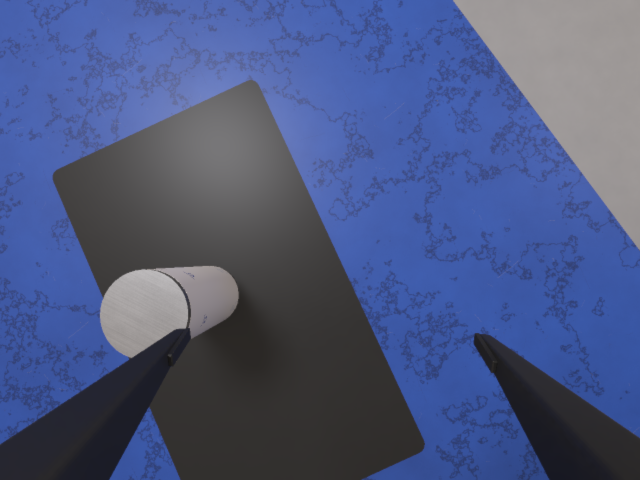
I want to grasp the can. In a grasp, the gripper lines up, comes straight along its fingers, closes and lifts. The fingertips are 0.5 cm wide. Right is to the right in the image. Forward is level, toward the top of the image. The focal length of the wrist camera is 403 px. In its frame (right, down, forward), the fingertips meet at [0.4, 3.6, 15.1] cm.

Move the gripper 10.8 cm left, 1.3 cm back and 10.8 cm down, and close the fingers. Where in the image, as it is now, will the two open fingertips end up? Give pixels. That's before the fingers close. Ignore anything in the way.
[84, 322] and [246, 325]

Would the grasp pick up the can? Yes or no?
Yes
